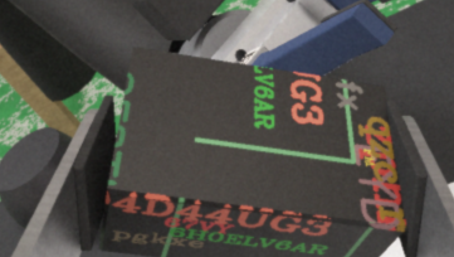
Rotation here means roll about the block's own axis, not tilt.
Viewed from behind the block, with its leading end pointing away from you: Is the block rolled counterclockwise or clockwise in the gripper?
clockwise
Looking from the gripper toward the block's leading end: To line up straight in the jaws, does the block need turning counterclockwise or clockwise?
counterclockwise
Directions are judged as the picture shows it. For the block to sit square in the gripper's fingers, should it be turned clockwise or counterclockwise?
counterclockwise
